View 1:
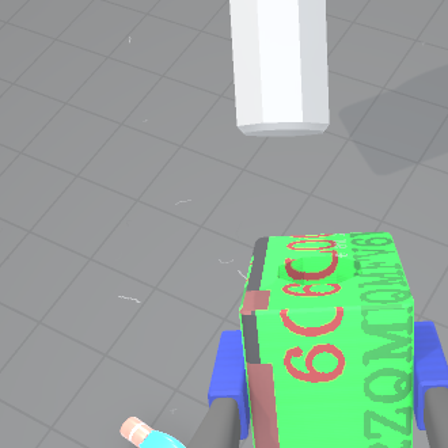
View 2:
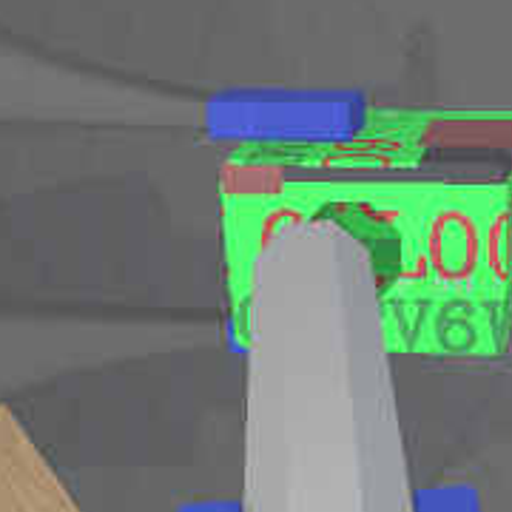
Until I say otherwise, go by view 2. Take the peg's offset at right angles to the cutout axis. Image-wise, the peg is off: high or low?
High
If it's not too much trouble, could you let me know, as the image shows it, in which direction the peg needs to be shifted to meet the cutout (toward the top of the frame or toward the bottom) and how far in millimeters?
Toward the bottom of the frame, 4.4 mm
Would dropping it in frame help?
Yes
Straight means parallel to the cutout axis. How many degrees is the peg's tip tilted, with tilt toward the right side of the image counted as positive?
-14°
